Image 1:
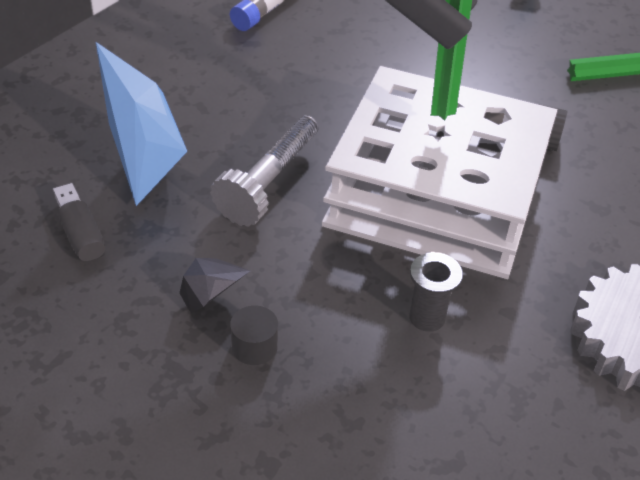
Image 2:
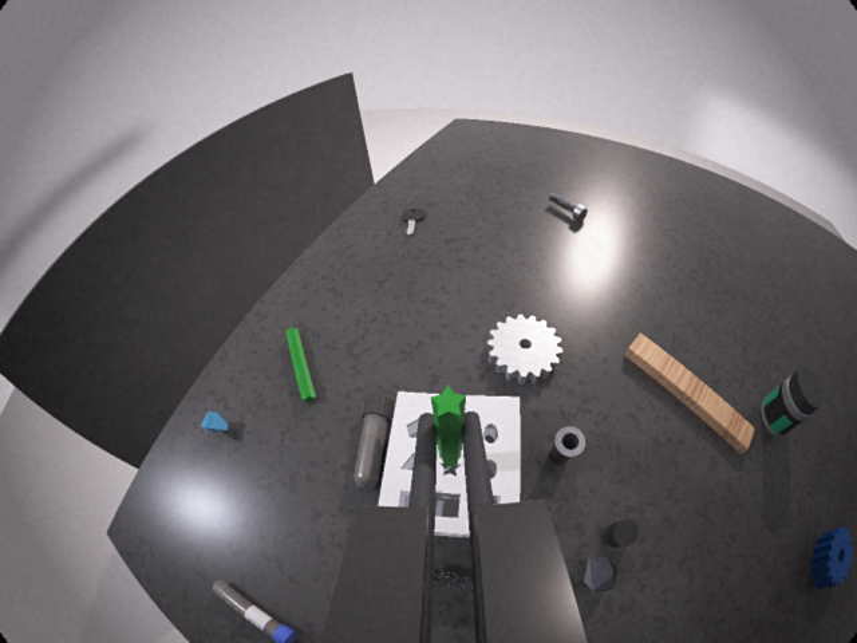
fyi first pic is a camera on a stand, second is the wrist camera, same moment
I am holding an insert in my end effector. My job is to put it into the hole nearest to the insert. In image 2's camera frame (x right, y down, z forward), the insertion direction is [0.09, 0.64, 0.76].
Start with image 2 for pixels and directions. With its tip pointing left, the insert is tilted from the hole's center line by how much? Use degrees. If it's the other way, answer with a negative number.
2
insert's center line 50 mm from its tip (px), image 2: (449, 427)
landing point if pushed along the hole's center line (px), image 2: (451, 465)
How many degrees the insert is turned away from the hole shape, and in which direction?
6° counterclockwise
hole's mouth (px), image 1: (437, 132)
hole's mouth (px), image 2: (450, 467)
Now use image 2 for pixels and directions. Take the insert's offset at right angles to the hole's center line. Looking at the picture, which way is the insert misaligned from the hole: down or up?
Up
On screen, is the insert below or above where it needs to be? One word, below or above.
above
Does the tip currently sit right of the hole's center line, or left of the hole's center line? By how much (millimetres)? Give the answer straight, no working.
right, 0.4 mm
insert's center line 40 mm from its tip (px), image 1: (452, 28)
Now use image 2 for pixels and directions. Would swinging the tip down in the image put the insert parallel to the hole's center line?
yes
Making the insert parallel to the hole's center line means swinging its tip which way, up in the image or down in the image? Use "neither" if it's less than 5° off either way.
neither
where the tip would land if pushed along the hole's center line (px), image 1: (438, 133)
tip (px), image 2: (450, 460)
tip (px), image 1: (442, 112)
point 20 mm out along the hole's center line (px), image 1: (443, 92)
